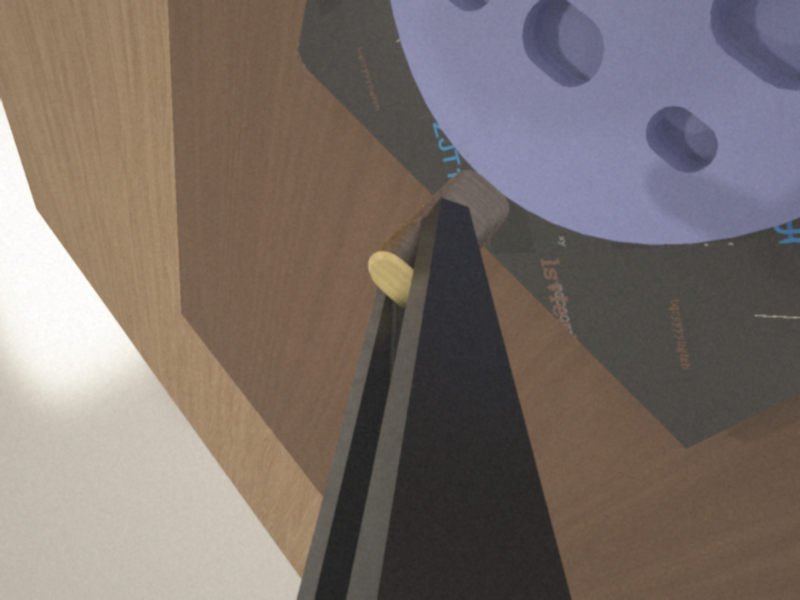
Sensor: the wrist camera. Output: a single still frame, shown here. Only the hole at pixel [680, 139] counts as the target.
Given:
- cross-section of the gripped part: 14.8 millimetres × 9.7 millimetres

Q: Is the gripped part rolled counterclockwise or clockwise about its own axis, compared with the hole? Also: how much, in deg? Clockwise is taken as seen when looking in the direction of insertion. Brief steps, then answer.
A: Across its tip, its midline runs from (460, 177) to (502, 214)
Matched to the hole, that would run from (458, 179) to (504, 211)
So it's rolled about 8° clockwise
Answer: 8° clockwise
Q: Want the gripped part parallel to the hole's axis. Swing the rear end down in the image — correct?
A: no
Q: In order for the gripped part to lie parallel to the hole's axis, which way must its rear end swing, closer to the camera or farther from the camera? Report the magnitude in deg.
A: 6° farther
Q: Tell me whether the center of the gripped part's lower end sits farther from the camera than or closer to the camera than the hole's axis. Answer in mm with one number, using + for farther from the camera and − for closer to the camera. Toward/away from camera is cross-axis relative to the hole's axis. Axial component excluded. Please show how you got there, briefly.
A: Tip at (481, 195), hole at (680, 139)
Gap along the axis ≈ 39.0 mm
Pushed straight in, it lands at (572, 149)
Its miss has a component of 99.7 px farther from the camera
Scale that way ≈ 4.02 px/mm
Offset = 99.7 / 4.02 = 24.8 mm
Answer: 24.8
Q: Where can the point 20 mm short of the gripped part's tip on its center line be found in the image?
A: (439, 242)
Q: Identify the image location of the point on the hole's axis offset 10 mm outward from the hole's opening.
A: (661, 151)
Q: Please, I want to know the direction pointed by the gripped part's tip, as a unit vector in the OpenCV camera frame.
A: [0.51, -0.58, 0.64]
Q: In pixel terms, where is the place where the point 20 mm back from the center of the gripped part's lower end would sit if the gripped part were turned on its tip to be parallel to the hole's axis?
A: (420, 226)
